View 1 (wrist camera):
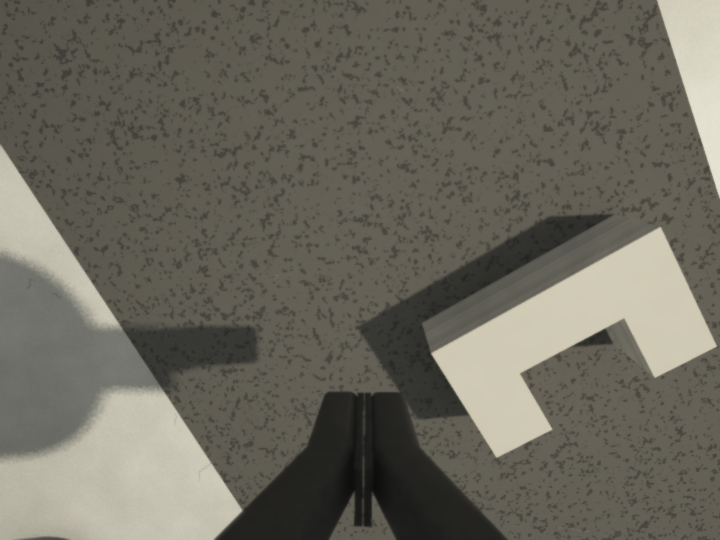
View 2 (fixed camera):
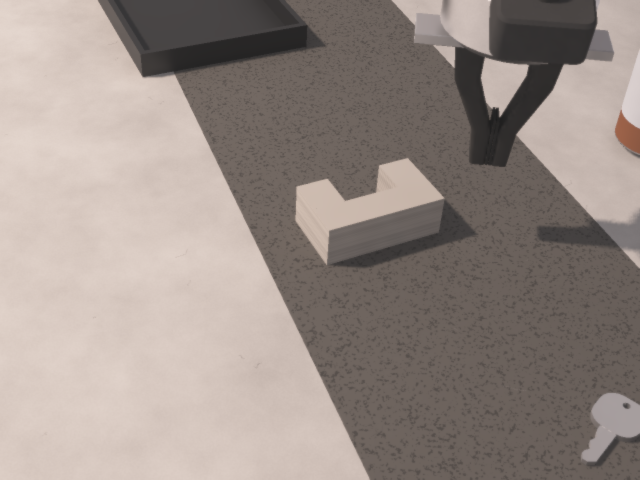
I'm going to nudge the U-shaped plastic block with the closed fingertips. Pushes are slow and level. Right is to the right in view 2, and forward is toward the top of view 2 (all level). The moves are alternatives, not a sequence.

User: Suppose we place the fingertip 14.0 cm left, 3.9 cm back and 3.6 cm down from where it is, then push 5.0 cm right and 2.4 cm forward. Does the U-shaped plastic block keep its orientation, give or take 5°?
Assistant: Yes.

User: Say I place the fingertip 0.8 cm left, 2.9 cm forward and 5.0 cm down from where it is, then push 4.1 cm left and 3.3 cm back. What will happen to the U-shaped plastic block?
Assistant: It slides, and turns clockwise by about 5° (seen from above).

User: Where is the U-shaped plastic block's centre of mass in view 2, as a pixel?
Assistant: [371, 213]

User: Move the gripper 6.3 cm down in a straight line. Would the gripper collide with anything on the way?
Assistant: Yes.

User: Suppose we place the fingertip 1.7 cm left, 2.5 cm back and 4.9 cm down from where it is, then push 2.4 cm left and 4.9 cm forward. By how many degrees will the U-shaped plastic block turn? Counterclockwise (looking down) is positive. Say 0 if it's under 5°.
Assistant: 44

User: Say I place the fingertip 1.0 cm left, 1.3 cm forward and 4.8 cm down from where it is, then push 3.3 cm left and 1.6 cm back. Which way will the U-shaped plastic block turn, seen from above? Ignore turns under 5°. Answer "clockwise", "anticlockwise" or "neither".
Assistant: clockwise

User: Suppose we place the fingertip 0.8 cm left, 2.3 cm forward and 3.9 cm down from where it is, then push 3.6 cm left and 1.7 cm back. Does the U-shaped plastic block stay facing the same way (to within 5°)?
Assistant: Yes

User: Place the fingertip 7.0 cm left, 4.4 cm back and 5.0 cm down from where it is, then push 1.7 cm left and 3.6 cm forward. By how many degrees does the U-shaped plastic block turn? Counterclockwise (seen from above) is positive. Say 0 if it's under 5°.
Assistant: -35

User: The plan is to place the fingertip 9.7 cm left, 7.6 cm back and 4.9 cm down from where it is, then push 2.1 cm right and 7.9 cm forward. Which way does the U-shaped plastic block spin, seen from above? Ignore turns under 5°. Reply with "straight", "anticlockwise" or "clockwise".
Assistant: clockwise

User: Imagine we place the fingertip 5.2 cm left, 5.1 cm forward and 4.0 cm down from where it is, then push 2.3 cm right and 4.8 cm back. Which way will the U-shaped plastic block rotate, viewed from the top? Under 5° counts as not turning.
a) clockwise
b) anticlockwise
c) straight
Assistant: a

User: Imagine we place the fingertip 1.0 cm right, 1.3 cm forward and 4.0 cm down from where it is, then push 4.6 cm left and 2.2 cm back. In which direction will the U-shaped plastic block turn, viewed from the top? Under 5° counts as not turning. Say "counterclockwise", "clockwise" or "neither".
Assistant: clockwise
